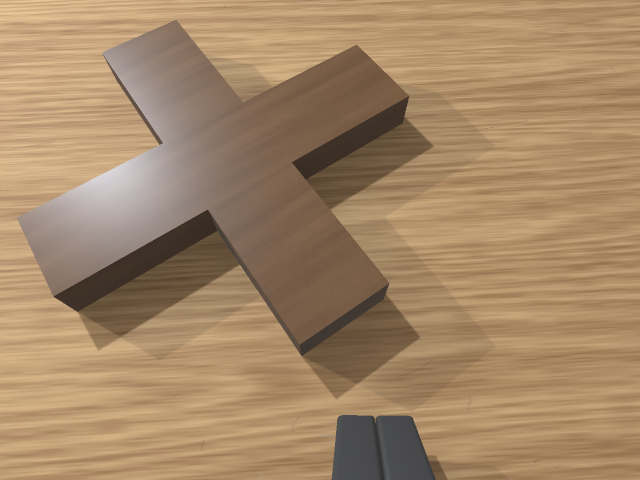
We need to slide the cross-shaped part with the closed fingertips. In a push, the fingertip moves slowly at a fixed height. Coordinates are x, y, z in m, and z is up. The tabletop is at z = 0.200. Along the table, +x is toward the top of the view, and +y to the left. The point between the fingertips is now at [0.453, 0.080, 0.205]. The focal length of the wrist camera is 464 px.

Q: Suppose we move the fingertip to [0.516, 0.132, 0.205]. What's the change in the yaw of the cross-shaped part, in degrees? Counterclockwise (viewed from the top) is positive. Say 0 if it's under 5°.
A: -20
